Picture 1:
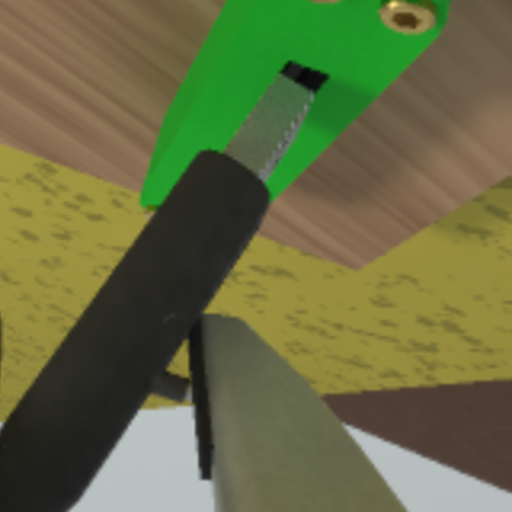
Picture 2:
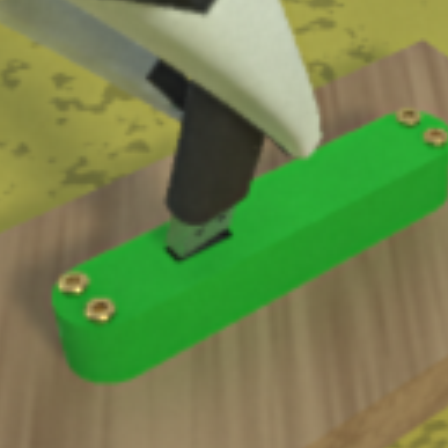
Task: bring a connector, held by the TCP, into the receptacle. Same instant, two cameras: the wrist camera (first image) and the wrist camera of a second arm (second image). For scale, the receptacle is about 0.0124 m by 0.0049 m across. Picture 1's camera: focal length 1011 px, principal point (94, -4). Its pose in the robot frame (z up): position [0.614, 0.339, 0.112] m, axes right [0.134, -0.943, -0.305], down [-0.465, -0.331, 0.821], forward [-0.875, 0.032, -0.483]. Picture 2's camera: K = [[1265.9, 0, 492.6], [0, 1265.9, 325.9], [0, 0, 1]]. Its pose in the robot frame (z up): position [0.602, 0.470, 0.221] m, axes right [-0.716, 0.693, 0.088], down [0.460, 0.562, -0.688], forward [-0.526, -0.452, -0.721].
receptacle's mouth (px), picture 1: (292, 89)
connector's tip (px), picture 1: (288, 105)
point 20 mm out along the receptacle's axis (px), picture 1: (251, 256)
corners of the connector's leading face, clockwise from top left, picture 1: (279, 70), (316, 93), (296, 136), (263, 115)
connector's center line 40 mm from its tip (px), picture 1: (75, 414)
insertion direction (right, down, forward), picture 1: [0.30, -0.82, 0.48]
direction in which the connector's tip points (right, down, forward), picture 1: [0.59, -0.70, 0.41]
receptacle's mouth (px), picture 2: (198, 242)
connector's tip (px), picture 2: (197, 234)
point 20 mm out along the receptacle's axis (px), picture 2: (189, 156)
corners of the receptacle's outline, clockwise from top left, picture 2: (162, 249), (218, 221), (234, 234), (178, 263)
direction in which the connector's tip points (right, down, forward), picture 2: [-0.33, 0.50, 0.80]
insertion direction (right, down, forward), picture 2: [-0.09, 0.69, 0.72]
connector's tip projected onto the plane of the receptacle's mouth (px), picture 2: (198, 242)
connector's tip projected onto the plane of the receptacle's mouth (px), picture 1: (292, 89)
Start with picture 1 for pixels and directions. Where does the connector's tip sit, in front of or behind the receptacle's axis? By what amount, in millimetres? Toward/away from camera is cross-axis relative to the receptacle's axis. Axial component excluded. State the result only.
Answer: in front, 0.1 mm
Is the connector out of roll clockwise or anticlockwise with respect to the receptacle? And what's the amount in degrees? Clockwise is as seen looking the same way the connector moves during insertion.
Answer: anticlockwise, 8.1°
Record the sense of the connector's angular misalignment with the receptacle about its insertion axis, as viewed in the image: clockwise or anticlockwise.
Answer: anticlockwise
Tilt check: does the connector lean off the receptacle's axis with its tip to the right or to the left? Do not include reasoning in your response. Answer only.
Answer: right
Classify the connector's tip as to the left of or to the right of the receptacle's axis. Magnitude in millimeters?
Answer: 0.0 mm
